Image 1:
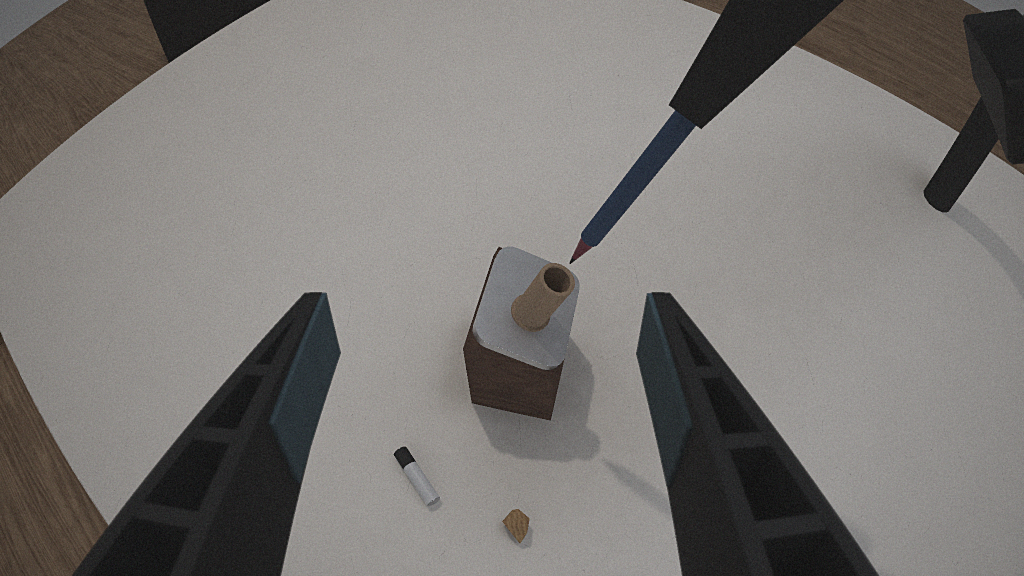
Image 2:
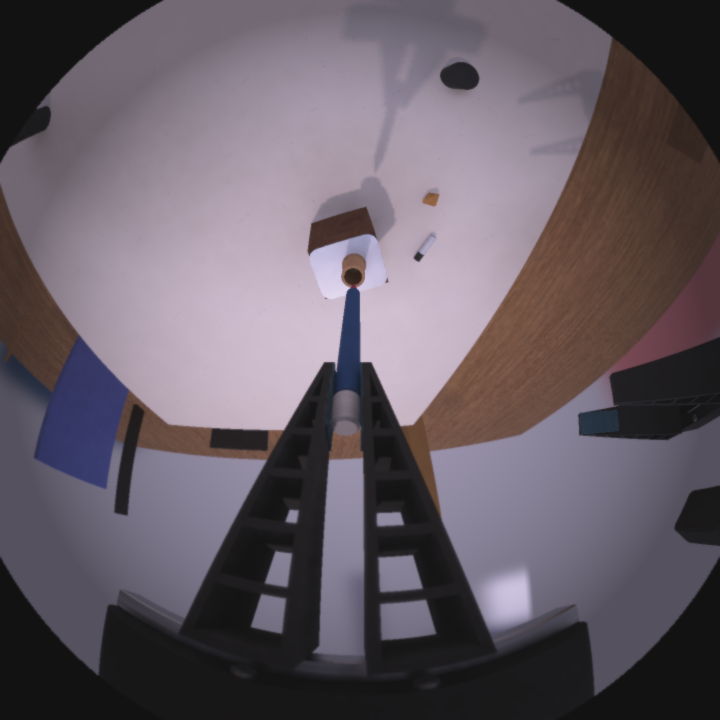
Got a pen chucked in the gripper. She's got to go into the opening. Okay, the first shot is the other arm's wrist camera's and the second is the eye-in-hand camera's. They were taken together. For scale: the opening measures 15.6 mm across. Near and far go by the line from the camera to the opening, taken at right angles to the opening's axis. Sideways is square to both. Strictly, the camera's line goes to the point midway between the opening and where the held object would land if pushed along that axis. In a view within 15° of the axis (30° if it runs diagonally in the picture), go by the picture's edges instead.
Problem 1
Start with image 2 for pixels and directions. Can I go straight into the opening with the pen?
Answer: Yes. It's lined up and straight, so push it straight in.
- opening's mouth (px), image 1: x=557, y=279
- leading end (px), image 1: x=570, y=263
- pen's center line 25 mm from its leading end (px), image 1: x=591, y=236
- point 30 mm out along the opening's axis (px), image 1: x=581, y=250
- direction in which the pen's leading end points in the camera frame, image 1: [-0.33, 0.47, 0.82]
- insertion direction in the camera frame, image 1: [-0.33, 0.47, 0.82]
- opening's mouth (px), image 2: x=353, y=276
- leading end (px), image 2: x=353, y=283
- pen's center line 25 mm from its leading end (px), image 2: x=353, y=294
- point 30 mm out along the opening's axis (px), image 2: x=352, y=288
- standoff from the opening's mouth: 18.2 mm
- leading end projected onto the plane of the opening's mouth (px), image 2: x=354, y=277
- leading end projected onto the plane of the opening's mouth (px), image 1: x=556, y=280
